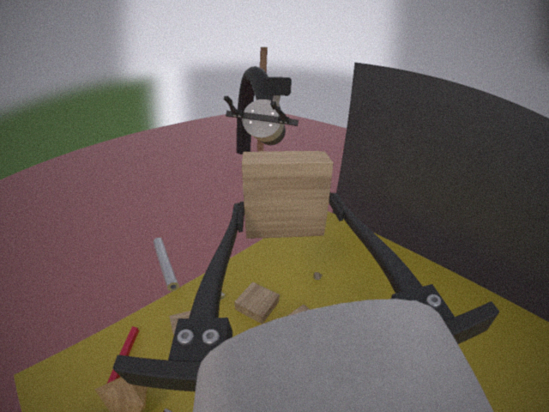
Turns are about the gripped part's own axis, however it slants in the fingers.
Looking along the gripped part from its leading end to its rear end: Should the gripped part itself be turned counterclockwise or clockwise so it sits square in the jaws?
Clockwise
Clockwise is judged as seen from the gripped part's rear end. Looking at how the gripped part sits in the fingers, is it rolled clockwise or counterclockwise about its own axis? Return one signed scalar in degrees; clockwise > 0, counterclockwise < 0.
5
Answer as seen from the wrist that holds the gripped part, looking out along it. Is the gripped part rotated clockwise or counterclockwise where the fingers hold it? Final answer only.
Clockwise
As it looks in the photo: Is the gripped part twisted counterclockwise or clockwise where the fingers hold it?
Clockwise
